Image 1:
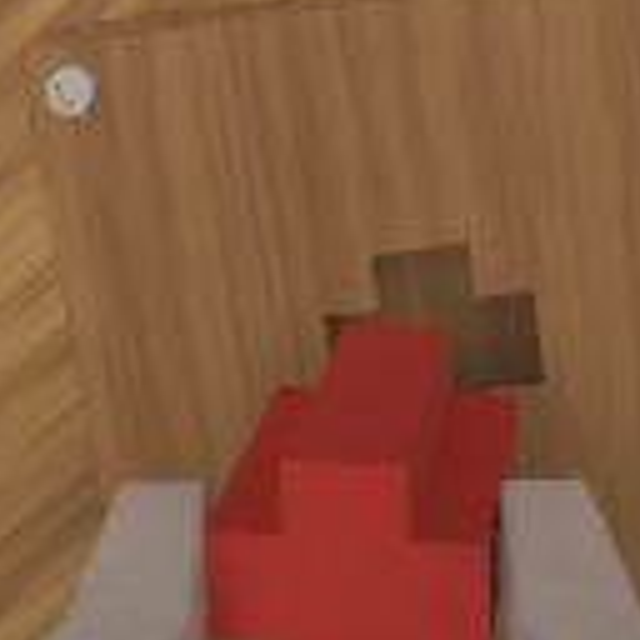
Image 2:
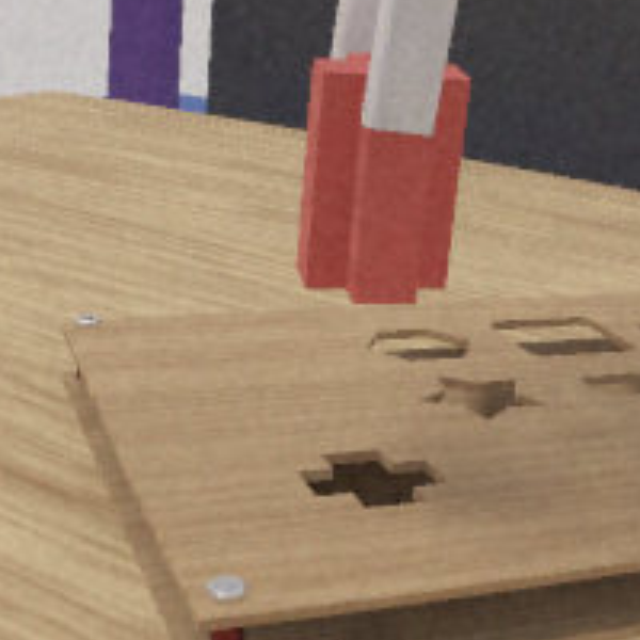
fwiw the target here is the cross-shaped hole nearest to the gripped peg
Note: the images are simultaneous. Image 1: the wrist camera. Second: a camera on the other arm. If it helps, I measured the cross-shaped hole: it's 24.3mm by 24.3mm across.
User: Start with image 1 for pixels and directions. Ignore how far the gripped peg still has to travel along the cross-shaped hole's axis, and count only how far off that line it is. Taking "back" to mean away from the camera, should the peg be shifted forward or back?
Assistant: back
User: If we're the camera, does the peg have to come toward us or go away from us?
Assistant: away from us
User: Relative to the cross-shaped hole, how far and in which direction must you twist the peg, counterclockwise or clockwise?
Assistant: Twist it 8° counterclockwise.
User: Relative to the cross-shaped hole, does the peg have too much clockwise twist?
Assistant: Yes.
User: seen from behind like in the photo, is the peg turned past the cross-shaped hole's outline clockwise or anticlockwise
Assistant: clockwise
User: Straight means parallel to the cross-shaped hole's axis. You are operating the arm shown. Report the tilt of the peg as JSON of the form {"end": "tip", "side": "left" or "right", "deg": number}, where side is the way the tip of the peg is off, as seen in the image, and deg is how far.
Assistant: {"end": "tip", "side": "right", "deg": 5}
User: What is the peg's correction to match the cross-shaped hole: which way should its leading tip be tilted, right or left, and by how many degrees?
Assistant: Left, 5 degrees
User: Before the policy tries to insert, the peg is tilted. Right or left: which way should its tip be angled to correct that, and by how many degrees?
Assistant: Left, 5 degrees
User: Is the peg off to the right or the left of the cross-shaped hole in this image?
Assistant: The left
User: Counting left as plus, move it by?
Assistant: -3.3 mm
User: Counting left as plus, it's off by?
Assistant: 3.3 mm
